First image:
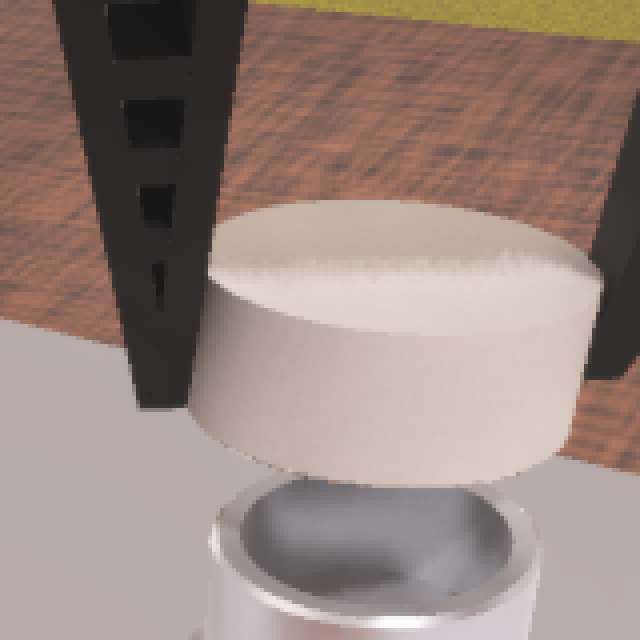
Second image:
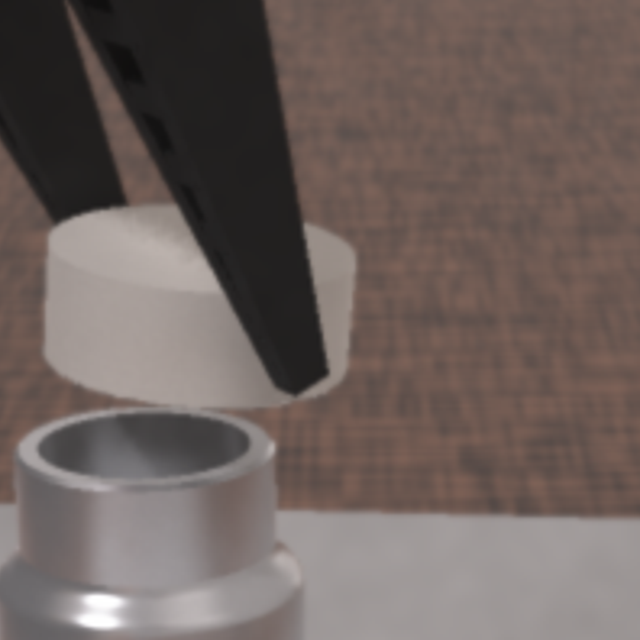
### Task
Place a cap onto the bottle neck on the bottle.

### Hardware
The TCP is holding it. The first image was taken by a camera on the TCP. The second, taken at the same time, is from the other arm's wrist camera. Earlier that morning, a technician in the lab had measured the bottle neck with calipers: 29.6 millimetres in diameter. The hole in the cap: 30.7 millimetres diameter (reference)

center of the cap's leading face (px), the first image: [373, 408]
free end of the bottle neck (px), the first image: [375, 533]
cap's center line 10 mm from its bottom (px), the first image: [391, 297]
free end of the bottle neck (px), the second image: [144, 444]
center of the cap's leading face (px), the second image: [195, 359]
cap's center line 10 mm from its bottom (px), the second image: [200, 273]
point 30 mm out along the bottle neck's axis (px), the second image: [134, 181]
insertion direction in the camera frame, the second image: [0.02, 0.92, 0.40]
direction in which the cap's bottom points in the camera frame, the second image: [-0.06, 0.90, 0.43]
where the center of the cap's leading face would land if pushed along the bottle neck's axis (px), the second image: [197, 435]
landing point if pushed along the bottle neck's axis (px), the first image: [364, 497]
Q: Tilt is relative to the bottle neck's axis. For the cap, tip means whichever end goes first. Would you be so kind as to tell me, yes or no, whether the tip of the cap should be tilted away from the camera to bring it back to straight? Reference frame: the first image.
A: Yes
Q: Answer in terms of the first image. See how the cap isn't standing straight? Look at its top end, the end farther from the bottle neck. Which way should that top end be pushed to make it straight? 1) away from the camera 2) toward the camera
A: 2
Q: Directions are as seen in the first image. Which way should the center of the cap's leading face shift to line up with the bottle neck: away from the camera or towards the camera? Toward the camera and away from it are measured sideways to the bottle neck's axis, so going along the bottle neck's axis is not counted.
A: towards
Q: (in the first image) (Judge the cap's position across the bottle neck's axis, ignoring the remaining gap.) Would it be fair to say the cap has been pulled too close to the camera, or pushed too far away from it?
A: pushed
